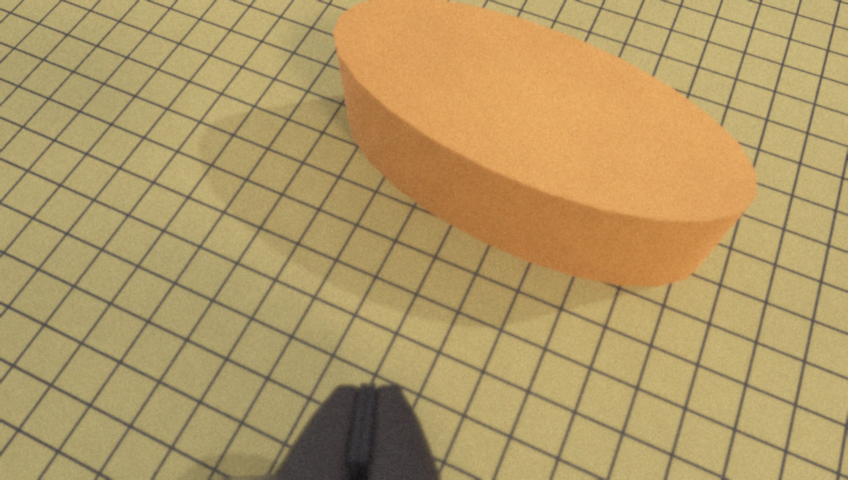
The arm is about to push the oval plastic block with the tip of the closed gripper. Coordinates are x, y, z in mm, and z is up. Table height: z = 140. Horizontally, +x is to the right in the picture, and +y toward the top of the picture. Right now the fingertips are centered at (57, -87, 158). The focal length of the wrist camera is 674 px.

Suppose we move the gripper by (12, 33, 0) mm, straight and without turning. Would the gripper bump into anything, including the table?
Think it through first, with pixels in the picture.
Path of the gripper's tip: (369, 404) to (437, 232)
Height above the table: 18 mm to 18 mm
Nothing is in the way.
Answer: No.

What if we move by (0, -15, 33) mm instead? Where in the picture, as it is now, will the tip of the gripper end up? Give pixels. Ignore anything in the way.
(341, 467)
